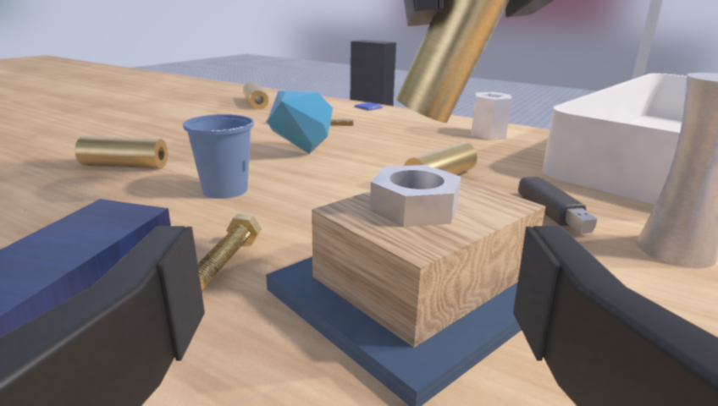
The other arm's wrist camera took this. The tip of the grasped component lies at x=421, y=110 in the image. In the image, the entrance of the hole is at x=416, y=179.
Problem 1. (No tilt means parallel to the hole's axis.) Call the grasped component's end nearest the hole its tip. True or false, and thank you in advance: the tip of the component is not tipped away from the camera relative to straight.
True
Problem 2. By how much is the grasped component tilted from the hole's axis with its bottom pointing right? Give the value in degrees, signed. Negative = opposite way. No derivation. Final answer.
-22
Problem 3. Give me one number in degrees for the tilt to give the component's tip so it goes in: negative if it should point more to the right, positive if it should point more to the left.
-22°
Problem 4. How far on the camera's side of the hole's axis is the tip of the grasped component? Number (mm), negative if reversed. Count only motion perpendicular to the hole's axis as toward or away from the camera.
0
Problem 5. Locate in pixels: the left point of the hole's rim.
x=389, y=177
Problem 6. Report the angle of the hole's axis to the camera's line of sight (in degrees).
70
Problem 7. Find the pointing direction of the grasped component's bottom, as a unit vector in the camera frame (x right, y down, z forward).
[-0.39, 0.85, 0.35]
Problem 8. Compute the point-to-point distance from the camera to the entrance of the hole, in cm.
16.3 cm
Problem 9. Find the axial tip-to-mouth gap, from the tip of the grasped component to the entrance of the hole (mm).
23
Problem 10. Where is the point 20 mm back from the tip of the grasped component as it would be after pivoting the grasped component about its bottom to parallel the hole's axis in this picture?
x=426, y=44
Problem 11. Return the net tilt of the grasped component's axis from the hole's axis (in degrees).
22
